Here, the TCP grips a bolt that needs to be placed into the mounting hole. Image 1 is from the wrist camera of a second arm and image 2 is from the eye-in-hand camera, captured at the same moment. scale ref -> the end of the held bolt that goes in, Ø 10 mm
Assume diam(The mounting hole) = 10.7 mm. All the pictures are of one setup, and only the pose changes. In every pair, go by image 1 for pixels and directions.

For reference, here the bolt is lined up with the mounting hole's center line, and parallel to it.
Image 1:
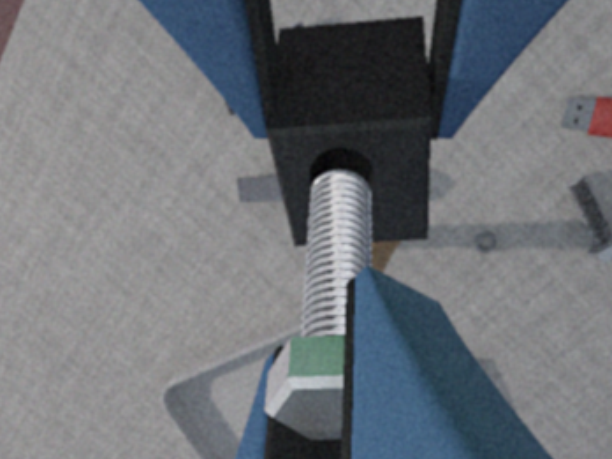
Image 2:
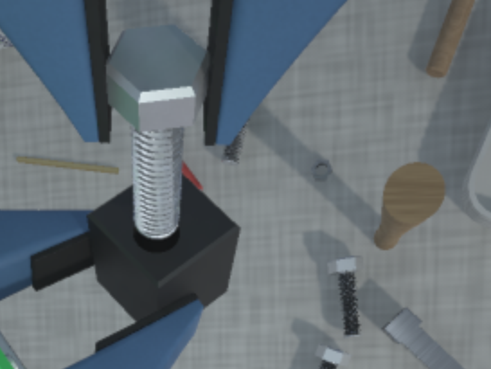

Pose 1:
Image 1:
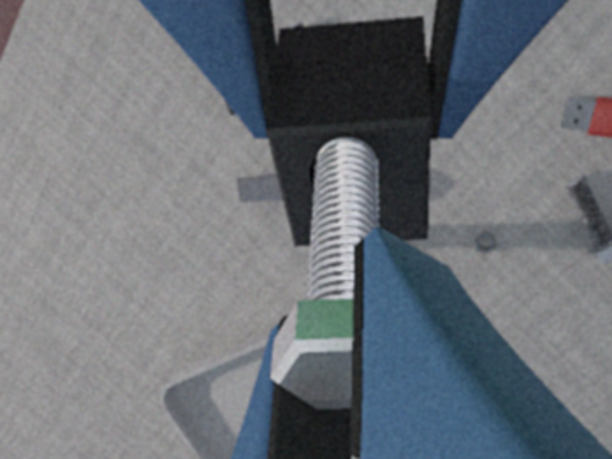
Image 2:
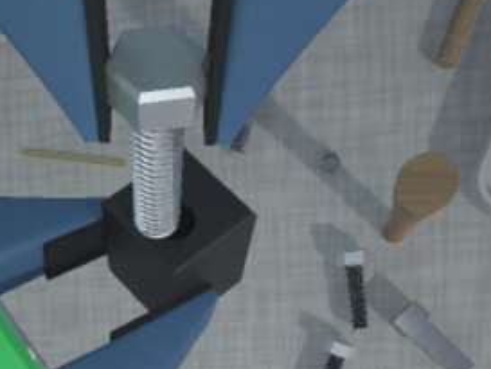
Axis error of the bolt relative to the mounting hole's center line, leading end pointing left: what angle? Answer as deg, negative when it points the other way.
0

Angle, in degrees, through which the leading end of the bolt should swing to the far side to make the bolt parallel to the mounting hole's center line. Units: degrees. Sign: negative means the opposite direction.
0
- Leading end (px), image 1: [347, 163]
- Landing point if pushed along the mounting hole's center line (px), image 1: [347, 157]

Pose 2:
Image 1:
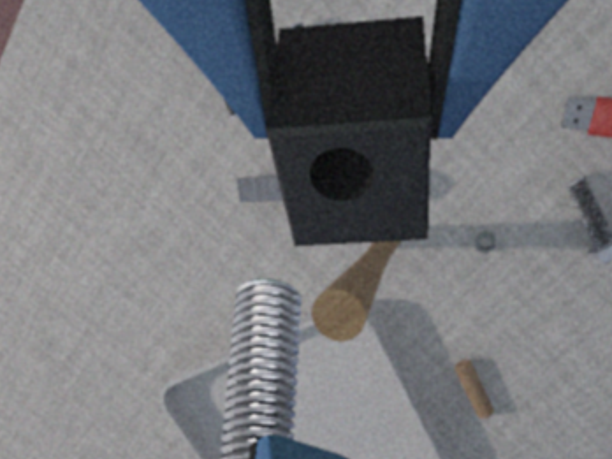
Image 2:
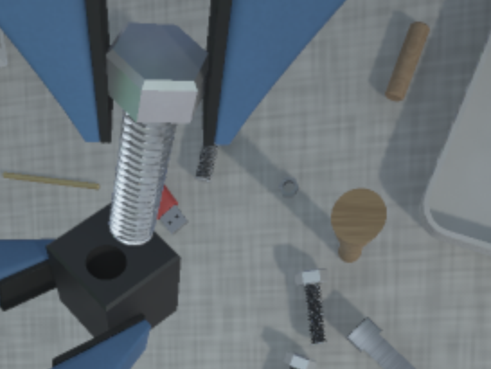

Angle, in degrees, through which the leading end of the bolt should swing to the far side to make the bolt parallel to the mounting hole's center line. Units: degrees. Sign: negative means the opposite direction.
10
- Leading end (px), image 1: [269, 294]
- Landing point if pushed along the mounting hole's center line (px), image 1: [281, 184]

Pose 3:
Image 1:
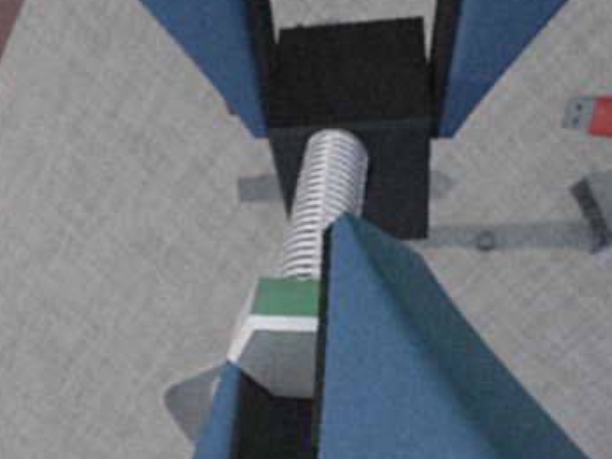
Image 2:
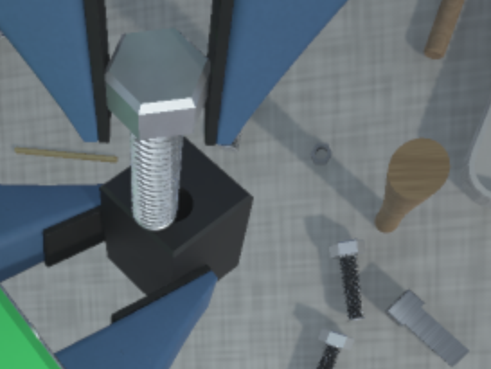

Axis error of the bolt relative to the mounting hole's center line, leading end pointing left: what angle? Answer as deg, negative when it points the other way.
-5

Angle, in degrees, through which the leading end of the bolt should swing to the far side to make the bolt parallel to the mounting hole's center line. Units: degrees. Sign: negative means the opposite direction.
-2
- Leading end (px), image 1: [336, 156]
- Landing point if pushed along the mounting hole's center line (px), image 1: [337, 150]

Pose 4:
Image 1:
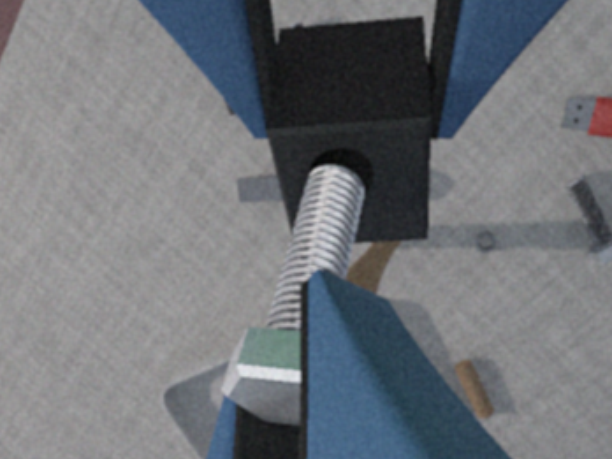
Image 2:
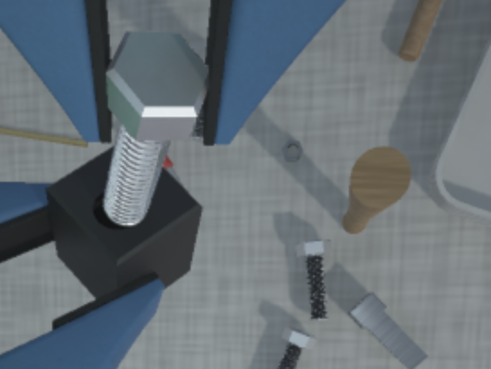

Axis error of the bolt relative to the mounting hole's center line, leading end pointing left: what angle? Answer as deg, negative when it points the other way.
-9

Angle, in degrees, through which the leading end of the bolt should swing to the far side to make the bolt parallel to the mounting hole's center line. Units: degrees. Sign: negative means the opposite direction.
4
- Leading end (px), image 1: [336, 187]
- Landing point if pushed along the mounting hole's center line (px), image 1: [336, 183]
